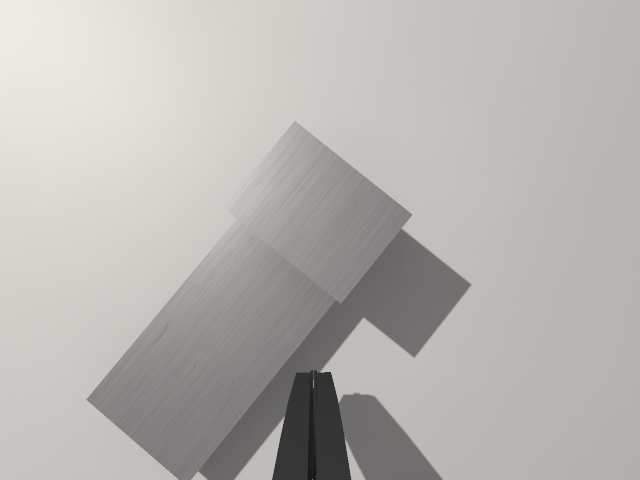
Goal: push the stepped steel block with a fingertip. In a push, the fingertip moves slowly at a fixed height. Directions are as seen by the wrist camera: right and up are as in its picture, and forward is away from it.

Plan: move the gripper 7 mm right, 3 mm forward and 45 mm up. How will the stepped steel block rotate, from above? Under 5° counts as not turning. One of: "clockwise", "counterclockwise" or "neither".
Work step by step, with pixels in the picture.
The push goes from (313, 381) to (331, 259).
In the picture, it goes mostly up.
The center of mass is at (269, 279).
The push's line passes right of the center of mass.
Pushing up, right of the center of mass, turns it counterclockwise.
Answer: counterclockwise

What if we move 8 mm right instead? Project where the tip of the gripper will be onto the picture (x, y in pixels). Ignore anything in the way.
(335, 381)
